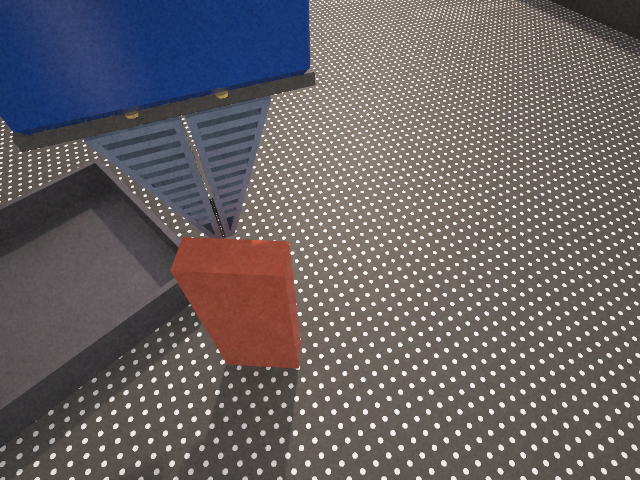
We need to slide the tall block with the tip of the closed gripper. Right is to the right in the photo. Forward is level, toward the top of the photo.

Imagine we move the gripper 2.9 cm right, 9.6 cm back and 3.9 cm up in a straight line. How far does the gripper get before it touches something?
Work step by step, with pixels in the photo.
Path of the gripper's tip: (222, 230) to (235, 374)
Height above the table: 8.8 cm to 12.6 cm
After 2.1 cm, a finger hits the tall block at (184, 238).
Answer: About 2.1 cm
